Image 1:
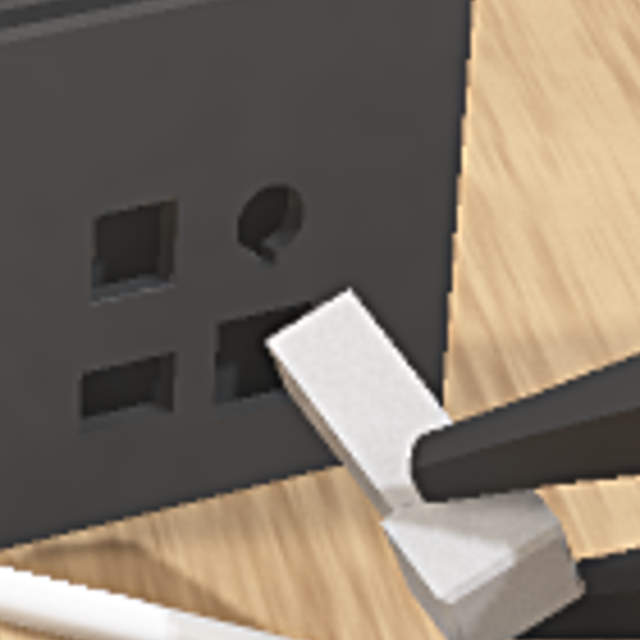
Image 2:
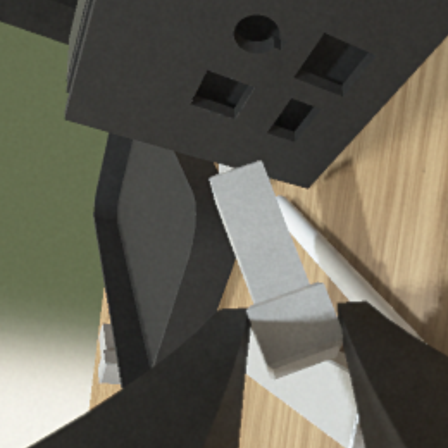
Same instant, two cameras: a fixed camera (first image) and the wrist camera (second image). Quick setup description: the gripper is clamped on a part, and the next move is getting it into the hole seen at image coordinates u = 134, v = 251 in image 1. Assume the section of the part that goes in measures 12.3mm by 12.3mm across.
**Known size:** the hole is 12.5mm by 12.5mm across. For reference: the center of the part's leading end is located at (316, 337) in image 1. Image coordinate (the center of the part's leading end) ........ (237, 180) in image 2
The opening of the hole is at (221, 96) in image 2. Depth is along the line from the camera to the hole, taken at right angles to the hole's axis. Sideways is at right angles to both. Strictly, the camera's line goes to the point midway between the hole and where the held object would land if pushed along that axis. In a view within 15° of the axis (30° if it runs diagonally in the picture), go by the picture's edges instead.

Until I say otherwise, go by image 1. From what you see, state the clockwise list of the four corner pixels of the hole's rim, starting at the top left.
(95, 217), (177, 199), (173, 284), (91, 303)

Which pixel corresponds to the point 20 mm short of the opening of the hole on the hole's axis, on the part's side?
(219, 315)

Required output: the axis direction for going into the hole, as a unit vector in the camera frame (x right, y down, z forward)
[-0.40, -0.34, 0.85]

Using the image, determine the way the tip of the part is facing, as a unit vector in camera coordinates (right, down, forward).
[-0.39, -0.62, 0.68]

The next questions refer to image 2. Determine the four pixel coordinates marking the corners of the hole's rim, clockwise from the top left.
(207, 71), (254, 88), (234, 119), (190, 104)

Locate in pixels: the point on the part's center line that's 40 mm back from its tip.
(297, 339)

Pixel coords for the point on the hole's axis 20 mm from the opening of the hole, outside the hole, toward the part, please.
(223, 161)

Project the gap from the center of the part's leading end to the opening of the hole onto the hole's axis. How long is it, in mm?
30 mm

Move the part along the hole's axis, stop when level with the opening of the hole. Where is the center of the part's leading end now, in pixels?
(233, 75)

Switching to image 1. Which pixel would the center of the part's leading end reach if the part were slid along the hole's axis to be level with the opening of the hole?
(183, 239)

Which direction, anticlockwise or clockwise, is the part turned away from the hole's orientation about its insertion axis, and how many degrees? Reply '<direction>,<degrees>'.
anticlockwise,30

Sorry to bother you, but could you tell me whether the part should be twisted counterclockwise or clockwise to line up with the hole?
Clockwise

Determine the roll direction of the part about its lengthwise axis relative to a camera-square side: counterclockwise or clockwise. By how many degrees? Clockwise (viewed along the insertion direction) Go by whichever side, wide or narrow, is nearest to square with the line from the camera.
Clockwise, 8 degrees

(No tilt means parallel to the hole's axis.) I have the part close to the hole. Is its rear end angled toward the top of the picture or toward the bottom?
Bottom

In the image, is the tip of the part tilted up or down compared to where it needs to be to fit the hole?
up

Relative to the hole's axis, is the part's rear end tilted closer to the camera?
No

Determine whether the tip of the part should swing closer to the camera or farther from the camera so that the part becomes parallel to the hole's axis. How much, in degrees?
Farther, 13 degrees

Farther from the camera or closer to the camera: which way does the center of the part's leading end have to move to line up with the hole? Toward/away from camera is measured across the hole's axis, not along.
Closer

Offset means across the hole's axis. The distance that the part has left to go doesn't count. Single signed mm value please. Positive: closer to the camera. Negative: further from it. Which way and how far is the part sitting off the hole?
-6
